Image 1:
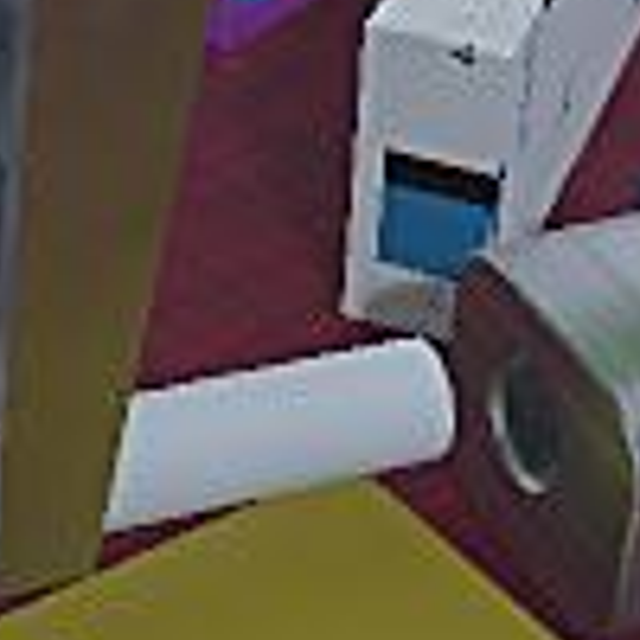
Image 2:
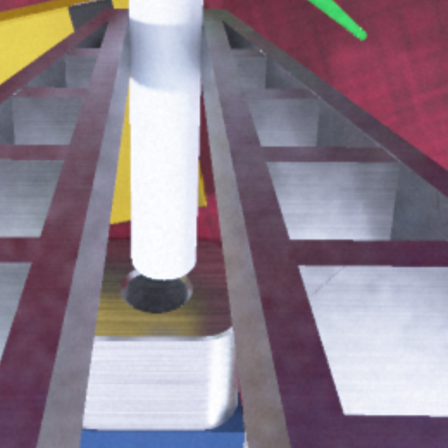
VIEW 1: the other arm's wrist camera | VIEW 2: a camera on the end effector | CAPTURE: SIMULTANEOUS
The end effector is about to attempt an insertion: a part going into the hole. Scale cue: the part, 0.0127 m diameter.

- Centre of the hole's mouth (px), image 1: x=524, y=423
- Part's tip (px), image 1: x=424, y=398
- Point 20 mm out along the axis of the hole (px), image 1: x=355, y=467
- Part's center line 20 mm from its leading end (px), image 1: x=247, y=436
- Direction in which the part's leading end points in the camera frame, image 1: [0.95, -0.17, 0.28]
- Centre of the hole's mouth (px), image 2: x=156, y=288
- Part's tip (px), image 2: x=163, y=257
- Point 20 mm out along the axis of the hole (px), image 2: x=156, y=206
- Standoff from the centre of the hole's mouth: 11.7 mm
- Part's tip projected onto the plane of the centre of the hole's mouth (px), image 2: x=163, y=306
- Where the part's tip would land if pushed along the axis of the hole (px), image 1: x=523, y=372

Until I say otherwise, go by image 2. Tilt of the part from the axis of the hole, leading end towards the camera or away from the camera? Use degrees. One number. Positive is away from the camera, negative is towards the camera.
2.1

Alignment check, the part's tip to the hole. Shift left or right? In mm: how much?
1.6 mm left

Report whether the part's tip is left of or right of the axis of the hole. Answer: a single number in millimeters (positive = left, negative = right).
-1.6

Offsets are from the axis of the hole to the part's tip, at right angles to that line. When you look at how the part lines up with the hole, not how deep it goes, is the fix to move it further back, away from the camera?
Yes

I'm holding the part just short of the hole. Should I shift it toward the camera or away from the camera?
I should shift it away from the camera.

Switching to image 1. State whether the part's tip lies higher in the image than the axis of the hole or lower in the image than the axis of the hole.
Higher

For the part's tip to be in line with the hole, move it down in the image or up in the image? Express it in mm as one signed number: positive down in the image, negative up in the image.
5.1
